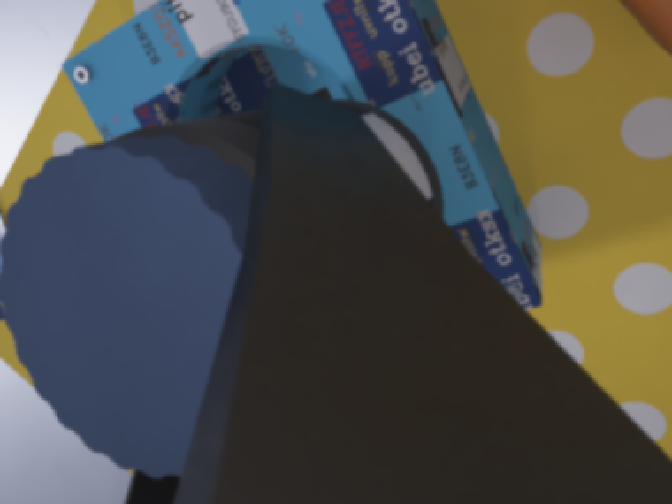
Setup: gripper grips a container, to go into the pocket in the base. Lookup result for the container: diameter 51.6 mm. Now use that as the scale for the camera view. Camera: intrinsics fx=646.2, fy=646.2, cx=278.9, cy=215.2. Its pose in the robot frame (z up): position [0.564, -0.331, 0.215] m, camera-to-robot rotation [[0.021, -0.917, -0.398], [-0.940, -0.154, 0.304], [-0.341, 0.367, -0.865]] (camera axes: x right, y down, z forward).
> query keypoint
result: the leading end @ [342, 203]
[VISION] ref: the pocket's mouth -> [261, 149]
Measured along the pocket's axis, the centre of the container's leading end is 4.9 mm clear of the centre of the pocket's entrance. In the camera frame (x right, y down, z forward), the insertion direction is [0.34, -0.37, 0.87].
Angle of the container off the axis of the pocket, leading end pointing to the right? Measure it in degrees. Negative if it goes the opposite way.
8
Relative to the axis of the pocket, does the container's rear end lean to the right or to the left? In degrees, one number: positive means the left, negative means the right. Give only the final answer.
8
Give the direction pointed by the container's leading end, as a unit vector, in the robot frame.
[-0.13, -0.15, -0.98]
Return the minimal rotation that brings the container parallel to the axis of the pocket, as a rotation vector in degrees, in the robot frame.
[9, -8, 0]
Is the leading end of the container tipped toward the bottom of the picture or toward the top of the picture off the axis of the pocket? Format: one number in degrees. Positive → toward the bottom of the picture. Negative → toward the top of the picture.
8
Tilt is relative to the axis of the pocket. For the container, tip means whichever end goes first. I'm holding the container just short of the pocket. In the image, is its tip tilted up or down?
Down
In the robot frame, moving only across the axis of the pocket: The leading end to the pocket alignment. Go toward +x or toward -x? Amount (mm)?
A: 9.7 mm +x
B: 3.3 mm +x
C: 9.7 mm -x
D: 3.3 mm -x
A
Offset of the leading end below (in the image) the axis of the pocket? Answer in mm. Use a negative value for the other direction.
10.3
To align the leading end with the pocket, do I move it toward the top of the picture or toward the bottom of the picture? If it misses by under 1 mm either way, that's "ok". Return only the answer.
Up
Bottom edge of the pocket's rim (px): [262, 240]
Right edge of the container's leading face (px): [436, 219]
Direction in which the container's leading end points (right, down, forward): [0.47, -0.22, 0.86]
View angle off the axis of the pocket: 27 degrees
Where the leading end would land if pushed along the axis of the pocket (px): [347, 196]
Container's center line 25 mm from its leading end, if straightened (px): [312, 244]
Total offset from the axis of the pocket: 25.4 mm
